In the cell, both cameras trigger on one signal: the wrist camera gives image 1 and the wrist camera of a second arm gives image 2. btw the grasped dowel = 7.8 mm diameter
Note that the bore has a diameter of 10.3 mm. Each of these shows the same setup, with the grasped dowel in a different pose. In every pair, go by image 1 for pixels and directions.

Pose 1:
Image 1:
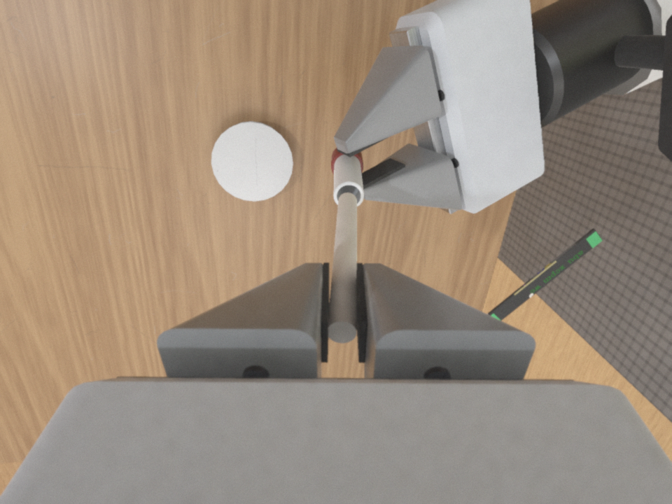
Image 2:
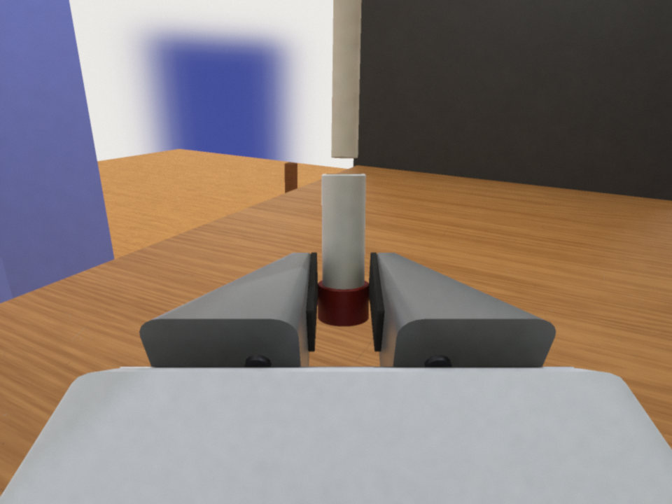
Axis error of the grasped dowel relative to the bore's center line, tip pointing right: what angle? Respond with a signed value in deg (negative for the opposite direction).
2

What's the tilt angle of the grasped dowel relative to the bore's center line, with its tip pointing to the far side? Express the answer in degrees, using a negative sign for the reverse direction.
0

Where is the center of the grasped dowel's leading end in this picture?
(347, 201)

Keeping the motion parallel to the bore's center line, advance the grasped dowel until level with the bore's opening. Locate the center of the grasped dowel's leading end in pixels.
(347, 196)

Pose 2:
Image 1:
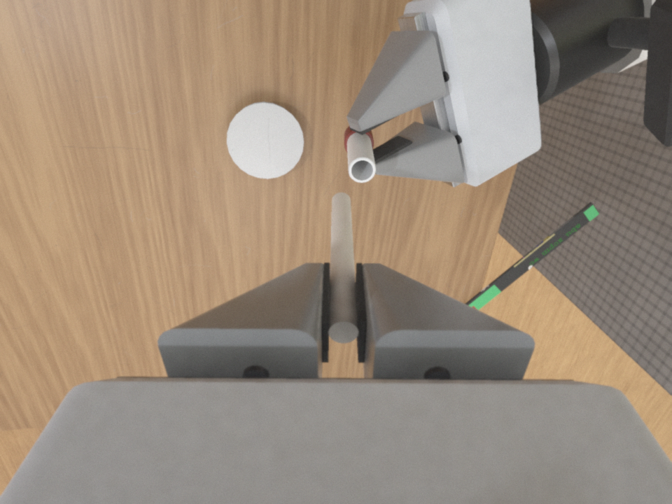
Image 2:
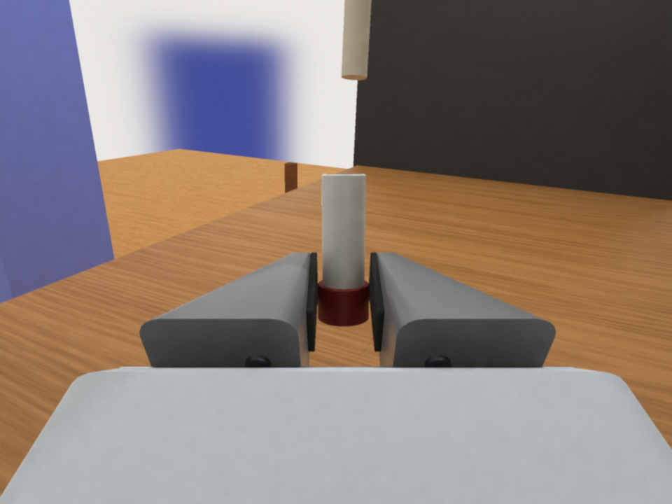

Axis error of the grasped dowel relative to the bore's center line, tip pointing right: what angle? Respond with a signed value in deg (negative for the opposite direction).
0

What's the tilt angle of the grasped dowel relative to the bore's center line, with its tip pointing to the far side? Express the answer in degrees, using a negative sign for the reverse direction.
3

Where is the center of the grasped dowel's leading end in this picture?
(341, 200)

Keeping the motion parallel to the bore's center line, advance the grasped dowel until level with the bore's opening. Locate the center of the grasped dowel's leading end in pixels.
(340, 171)

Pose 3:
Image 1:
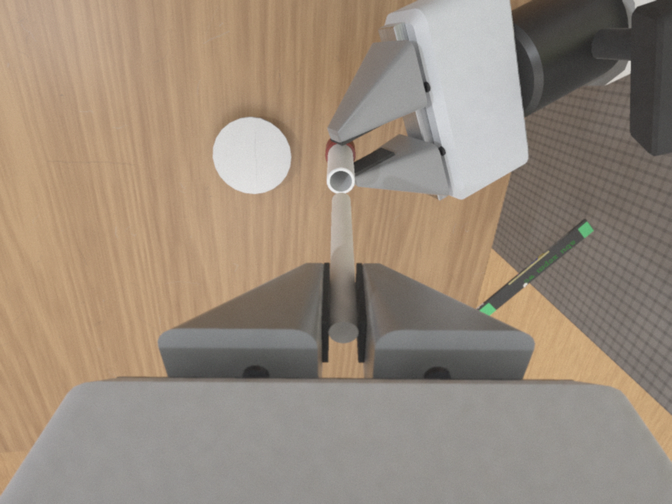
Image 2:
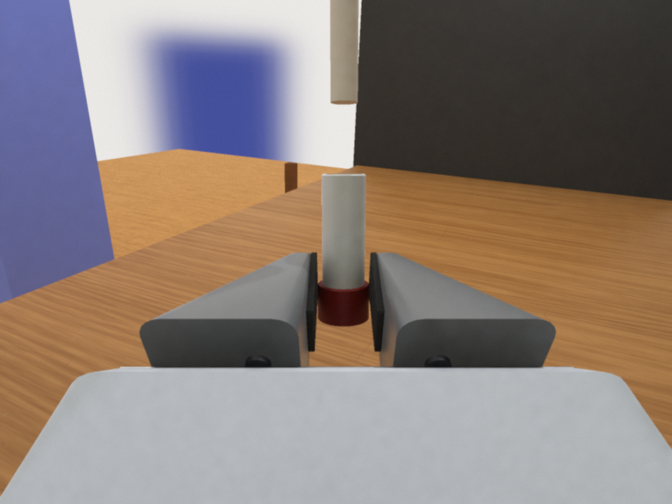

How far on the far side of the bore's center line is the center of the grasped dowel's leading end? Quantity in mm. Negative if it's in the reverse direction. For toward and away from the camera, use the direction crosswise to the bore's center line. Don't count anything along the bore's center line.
0.0

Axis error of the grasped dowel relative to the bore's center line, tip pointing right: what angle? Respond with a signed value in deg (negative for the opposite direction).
0

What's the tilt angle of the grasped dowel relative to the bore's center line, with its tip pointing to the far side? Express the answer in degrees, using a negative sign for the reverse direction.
0

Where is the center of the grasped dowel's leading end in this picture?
(341, 200)

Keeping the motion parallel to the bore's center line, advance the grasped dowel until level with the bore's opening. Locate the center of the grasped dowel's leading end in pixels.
(340, 181)

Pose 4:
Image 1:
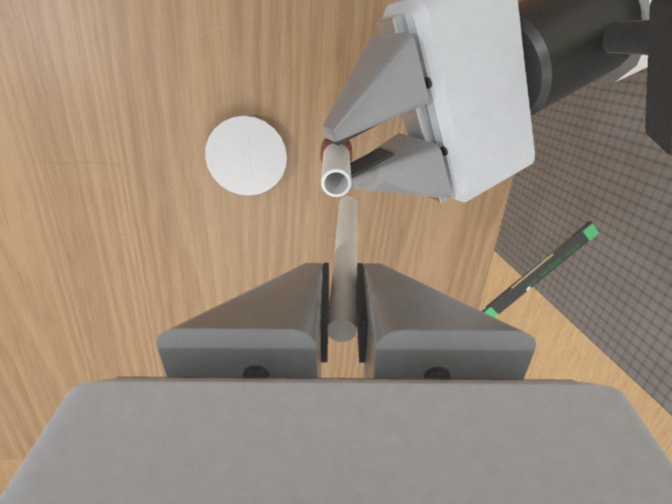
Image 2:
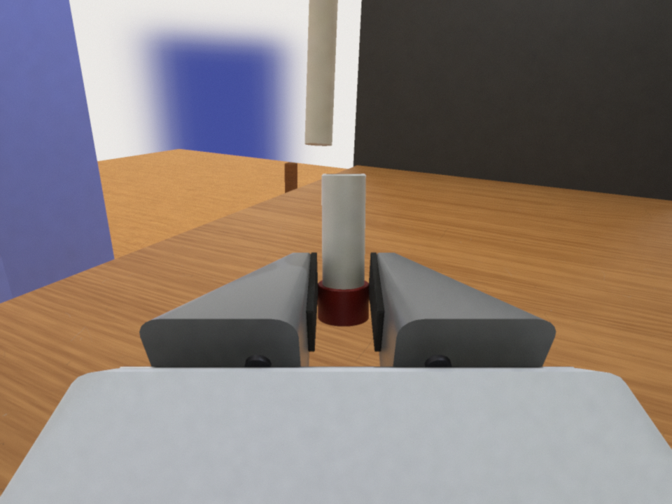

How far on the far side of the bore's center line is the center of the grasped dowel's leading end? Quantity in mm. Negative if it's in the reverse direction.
5.9

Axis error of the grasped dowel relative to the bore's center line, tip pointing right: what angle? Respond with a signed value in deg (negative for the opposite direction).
3

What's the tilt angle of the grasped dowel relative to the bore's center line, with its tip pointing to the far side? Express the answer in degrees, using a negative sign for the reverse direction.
2

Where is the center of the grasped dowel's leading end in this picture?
(348, 204)

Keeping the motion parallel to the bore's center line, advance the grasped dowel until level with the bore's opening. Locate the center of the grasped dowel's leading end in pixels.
(348, 195)
